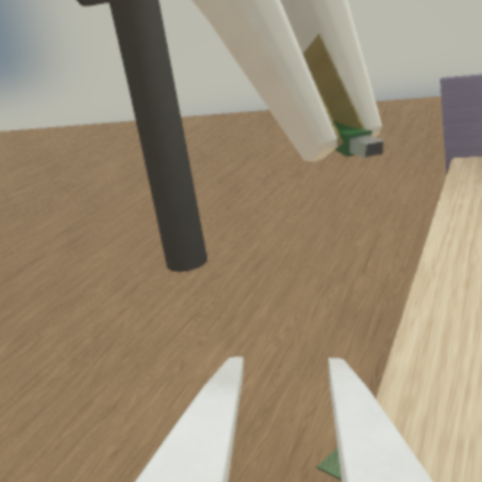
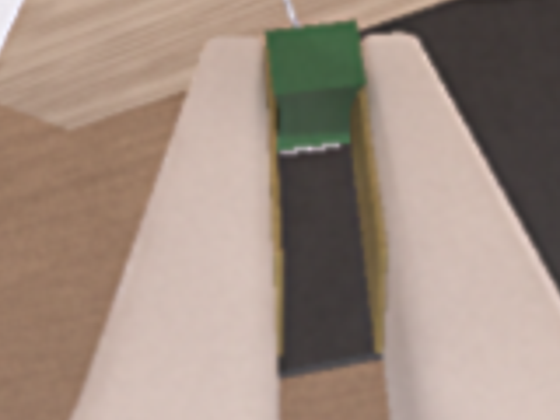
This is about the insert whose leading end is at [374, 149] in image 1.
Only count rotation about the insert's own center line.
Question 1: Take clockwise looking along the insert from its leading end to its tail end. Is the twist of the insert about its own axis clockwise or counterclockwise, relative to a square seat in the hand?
clockwise

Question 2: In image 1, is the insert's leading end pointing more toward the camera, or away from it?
toward
